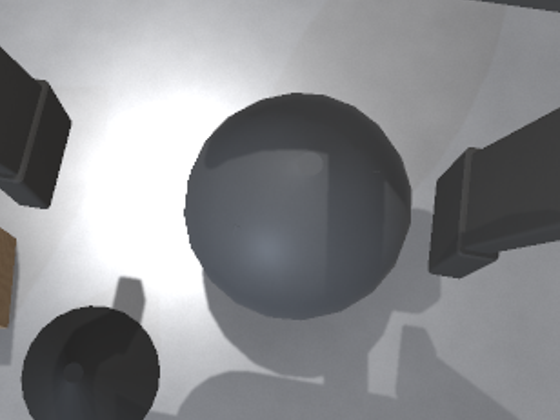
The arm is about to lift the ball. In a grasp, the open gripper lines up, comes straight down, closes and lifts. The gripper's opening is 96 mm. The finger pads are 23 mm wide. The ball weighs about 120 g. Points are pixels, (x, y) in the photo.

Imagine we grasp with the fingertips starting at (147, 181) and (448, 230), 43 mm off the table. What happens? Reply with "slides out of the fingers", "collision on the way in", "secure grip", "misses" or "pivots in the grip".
secure grip
